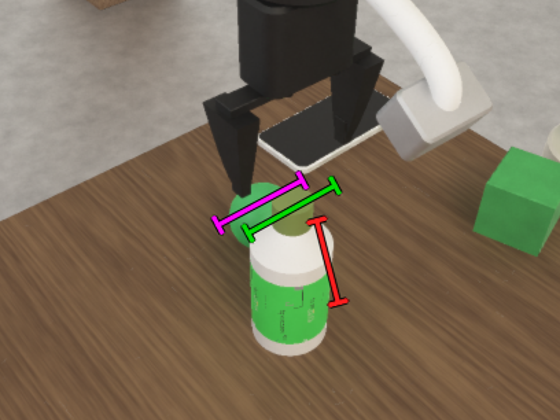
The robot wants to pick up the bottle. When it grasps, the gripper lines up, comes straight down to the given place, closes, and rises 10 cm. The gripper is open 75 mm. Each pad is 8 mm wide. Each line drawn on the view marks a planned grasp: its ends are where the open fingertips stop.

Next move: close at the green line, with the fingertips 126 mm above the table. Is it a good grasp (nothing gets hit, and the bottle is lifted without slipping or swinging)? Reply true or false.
true
